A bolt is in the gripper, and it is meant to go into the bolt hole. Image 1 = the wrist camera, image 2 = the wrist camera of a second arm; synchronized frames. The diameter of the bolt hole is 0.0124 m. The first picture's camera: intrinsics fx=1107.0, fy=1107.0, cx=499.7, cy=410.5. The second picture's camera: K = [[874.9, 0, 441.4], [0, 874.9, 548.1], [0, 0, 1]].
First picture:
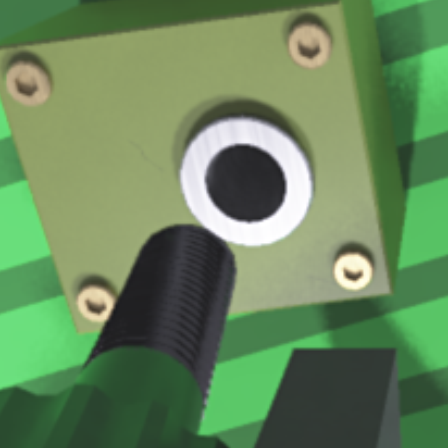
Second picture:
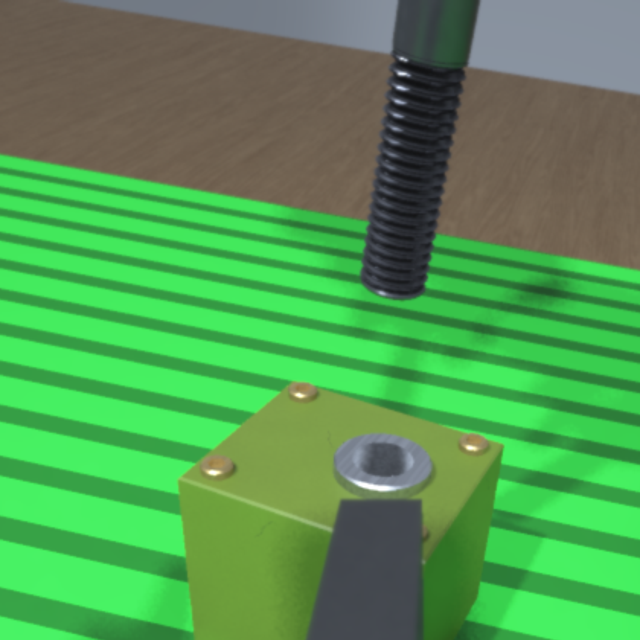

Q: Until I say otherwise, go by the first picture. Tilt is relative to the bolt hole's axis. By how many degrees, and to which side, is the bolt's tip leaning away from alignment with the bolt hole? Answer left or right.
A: 5 degrees, left

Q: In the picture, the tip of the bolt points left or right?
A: left

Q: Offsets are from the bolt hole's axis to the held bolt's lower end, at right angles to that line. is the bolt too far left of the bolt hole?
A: yes
